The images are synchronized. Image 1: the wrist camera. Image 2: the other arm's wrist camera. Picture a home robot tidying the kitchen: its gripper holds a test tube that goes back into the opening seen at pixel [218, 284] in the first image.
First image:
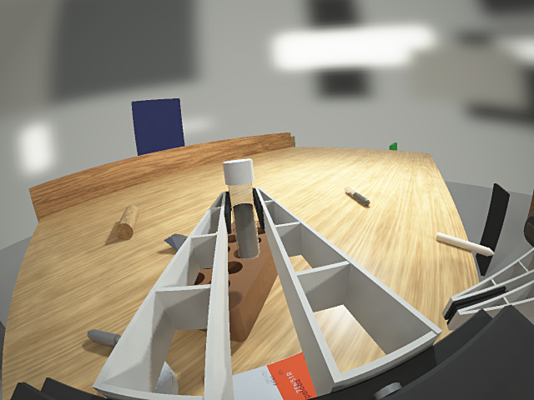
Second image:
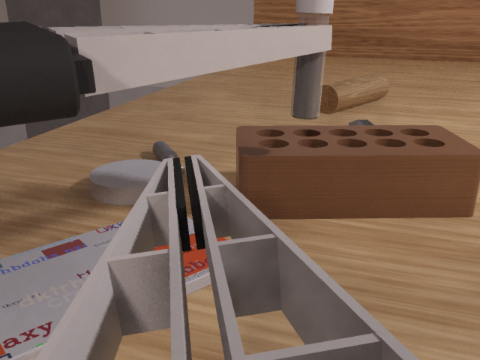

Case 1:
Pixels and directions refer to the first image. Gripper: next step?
Tilt the test tube's back end 2 deg to the near side, pivoting on its tip. Shift the test tube 26.5 mm left. Then push it straight in.
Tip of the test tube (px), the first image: (249, 255)
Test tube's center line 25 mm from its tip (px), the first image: (244, 222)
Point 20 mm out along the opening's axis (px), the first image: (212, 263)
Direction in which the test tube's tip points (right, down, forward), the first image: [0.09, 0.96, 0.27]
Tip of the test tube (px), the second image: (304, 116)
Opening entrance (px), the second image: (273, 143)
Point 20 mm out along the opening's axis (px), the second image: (274, 110)
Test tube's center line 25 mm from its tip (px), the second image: (308, 69)
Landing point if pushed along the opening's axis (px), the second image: (302, 154)
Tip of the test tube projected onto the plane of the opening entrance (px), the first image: (252, 278)
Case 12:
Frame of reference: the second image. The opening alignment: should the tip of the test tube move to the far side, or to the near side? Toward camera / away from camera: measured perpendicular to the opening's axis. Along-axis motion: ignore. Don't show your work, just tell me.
Far side
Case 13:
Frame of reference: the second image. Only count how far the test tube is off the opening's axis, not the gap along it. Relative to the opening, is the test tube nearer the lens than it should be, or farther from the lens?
Nearer
